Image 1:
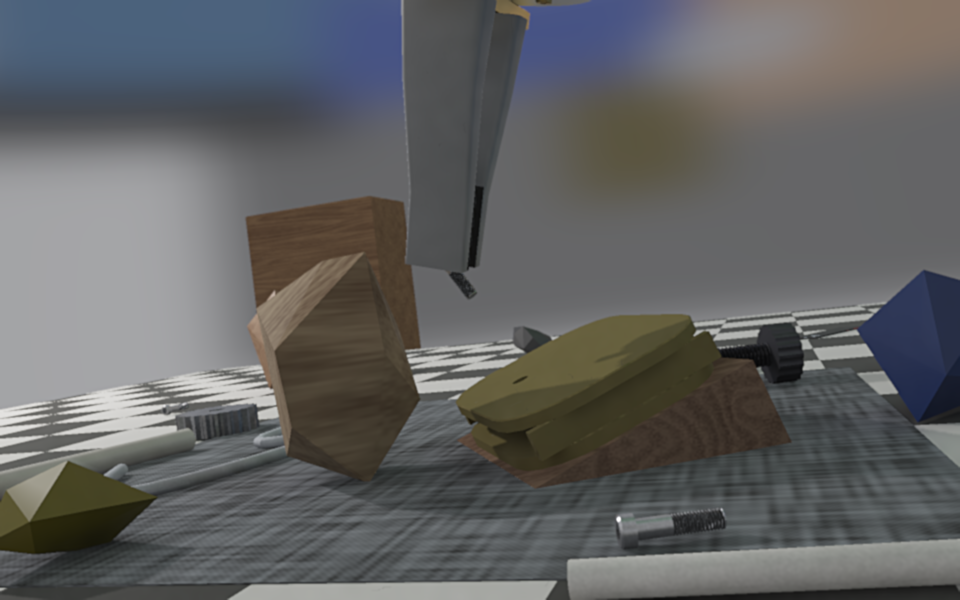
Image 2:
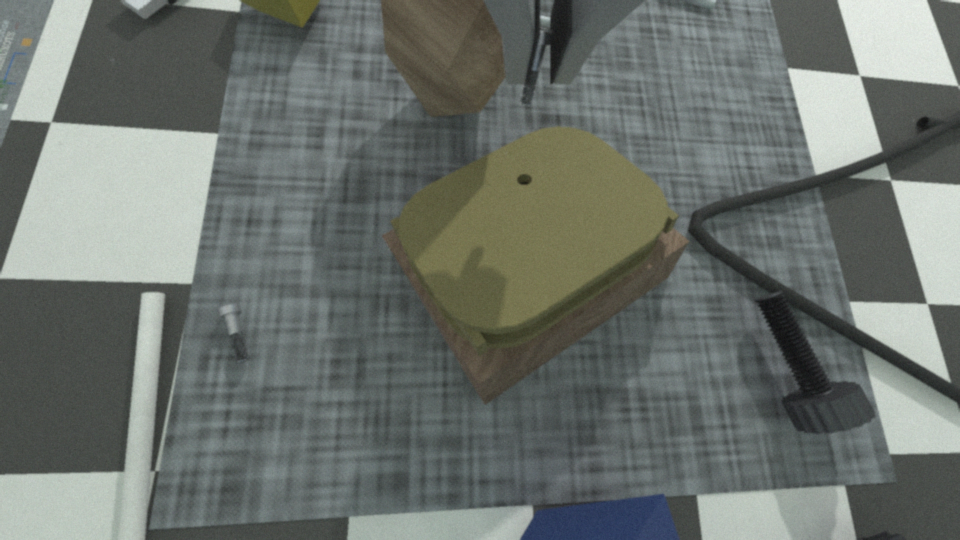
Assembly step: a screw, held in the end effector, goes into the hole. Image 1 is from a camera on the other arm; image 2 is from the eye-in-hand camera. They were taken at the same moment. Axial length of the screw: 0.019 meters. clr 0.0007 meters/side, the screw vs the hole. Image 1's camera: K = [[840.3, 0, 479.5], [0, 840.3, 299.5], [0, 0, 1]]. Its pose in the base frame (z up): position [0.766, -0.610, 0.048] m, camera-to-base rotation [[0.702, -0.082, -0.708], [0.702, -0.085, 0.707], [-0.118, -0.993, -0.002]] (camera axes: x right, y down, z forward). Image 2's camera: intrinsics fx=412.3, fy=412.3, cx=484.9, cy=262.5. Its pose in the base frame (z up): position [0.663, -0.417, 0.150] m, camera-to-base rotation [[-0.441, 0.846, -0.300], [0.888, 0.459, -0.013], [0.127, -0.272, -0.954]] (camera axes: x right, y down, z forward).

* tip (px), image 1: (472, 295)
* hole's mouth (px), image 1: (520, 379)
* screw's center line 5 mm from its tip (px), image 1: (462, 283)
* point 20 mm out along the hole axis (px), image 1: (491, 322)
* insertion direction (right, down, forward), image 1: [0.44, 0.89, 0.09]
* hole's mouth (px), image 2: (524, 179)
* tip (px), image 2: (525, 103)
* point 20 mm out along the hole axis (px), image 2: (525, 134)
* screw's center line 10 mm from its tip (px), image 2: (533, 67)
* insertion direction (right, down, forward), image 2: [0.07, 0.54, 0.84]
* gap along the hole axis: 30 mm
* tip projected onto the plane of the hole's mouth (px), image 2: (524, 175)
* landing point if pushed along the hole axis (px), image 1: (515, 381)
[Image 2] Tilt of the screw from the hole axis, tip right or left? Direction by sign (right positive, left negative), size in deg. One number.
-12.4
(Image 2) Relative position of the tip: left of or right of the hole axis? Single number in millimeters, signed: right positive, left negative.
0
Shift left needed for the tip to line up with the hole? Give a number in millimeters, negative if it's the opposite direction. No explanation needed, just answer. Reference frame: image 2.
0
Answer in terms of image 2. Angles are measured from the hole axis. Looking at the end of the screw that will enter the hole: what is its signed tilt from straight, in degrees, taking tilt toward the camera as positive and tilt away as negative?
18.1°
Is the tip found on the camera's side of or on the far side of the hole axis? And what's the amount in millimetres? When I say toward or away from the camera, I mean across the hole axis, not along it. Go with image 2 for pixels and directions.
2 mm to the far side
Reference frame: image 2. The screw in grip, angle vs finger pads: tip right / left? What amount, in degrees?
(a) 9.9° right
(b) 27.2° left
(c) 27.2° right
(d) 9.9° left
d
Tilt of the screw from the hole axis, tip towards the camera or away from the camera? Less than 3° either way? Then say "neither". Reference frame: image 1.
towards
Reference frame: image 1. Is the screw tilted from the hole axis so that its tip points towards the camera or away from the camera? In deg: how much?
19.0° towards
